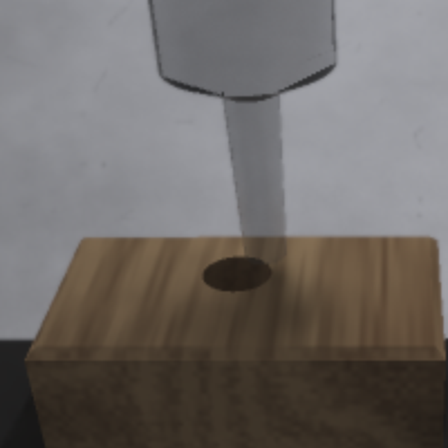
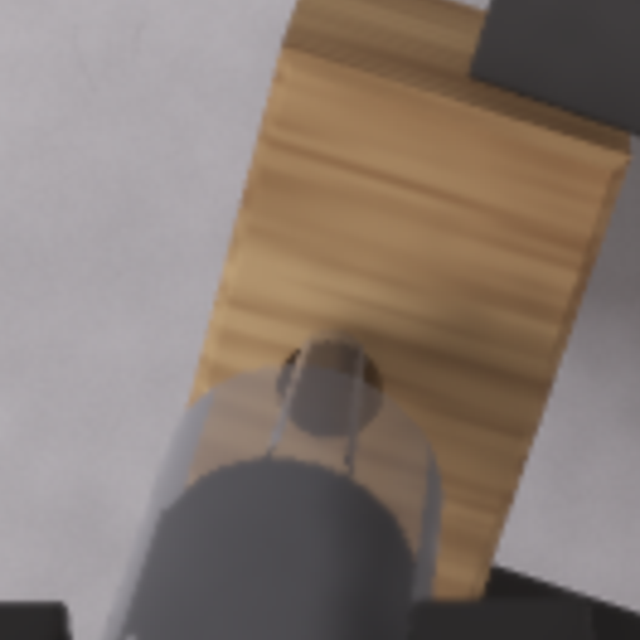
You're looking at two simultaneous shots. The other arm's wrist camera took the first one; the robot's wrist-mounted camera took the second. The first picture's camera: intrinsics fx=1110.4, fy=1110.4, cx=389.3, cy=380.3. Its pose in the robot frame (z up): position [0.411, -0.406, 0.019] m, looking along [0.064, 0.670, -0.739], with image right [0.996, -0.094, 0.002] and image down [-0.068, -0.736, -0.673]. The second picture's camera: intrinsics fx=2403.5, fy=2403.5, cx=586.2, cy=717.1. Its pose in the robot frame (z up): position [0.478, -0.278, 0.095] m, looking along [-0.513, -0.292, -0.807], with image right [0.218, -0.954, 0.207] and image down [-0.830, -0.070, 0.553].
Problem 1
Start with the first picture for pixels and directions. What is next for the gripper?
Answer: Shift the held syringe 3.4 mm left. Then guide it straight in.

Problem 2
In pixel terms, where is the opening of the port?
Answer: (237, 273)

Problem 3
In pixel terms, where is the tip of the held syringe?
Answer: (265, 254)

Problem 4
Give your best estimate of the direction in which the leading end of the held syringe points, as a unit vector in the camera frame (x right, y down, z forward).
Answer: [0.02, 0.81, 0.58]

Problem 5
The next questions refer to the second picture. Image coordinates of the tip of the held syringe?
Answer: (332, 359)

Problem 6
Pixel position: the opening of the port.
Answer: (330, 390)

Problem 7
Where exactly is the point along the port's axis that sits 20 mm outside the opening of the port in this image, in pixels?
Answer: (307, 509)

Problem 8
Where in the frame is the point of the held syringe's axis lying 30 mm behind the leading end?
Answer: (289, 551)

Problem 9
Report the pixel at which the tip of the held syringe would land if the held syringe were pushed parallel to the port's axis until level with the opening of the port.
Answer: (334, 347)

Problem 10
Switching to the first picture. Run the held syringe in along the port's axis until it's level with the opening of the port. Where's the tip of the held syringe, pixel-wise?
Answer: (267, 271)
